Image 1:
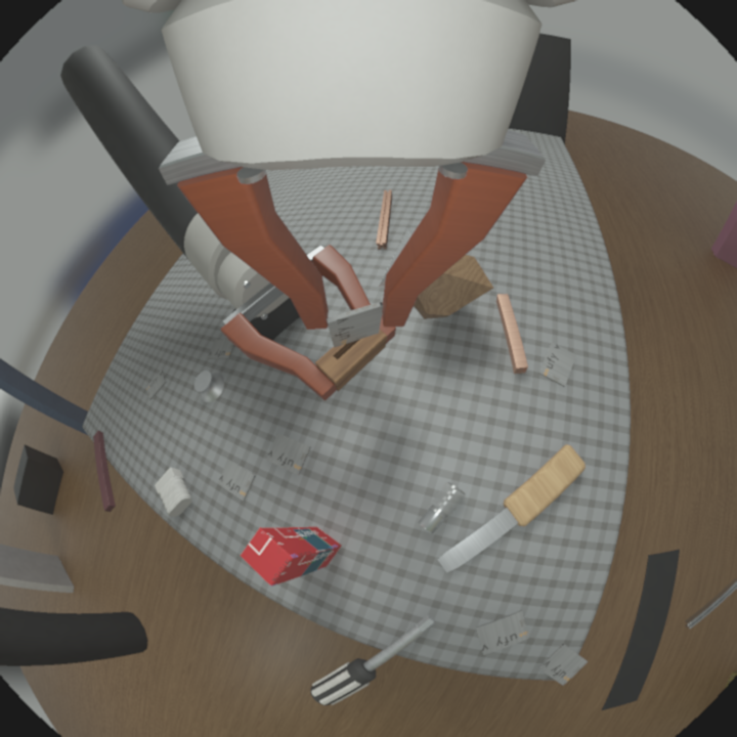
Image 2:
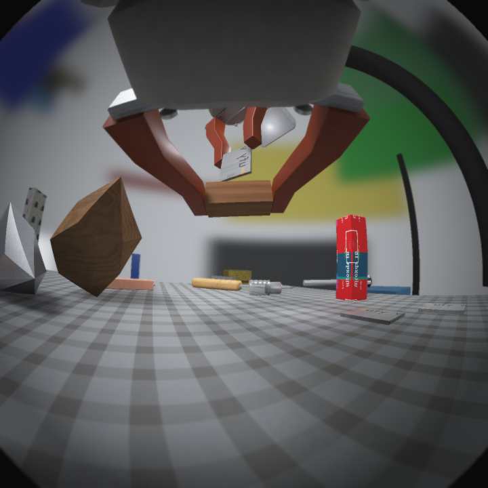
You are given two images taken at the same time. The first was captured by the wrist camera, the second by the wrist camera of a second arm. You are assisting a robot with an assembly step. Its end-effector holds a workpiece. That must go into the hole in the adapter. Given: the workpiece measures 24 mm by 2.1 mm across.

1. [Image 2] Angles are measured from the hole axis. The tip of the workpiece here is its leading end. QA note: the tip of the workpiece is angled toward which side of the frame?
Left
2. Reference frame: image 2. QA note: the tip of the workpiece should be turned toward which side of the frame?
Right
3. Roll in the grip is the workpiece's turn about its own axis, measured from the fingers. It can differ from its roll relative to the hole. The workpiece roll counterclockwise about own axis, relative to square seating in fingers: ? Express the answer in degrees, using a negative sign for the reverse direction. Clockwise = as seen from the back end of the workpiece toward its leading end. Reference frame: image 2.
17
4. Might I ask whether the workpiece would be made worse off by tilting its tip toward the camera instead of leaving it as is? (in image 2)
Yes
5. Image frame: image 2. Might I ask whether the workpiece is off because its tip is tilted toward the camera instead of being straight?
Yes
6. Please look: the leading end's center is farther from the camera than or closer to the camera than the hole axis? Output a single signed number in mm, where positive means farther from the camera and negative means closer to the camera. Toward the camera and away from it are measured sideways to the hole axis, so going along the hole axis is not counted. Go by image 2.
3.7
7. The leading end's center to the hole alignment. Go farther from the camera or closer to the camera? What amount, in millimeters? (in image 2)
closer, 3.7 mm
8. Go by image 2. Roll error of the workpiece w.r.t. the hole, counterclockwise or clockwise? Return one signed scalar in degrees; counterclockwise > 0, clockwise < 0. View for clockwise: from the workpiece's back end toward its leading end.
-26
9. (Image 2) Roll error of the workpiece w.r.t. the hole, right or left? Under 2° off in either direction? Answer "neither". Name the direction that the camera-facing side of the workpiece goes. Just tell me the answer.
left
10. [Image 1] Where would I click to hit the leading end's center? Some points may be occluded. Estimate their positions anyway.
[355, 338]
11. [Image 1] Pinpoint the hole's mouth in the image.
[352, 342]
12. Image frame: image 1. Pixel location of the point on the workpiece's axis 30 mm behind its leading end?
[355, 313]
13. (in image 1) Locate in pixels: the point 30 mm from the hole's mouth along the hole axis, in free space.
[349, 313]
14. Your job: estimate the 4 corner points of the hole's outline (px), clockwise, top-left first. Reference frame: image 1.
[332, 355], [366, 326], [370, 330], [337, 360]
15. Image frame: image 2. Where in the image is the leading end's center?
[234, 177]
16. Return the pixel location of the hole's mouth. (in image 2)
[234, 186]
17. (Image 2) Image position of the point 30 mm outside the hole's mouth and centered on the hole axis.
[233, 154]
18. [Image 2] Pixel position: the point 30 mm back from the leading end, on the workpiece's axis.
[237, 151]
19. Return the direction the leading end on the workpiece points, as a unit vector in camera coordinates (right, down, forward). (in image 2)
[-0.03, 0.89, -0.46]
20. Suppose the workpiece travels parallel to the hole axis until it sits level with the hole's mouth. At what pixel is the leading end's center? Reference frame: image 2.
[234, 189]
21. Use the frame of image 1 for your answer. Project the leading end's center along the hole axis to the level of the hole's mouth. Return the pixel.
[356, 347]
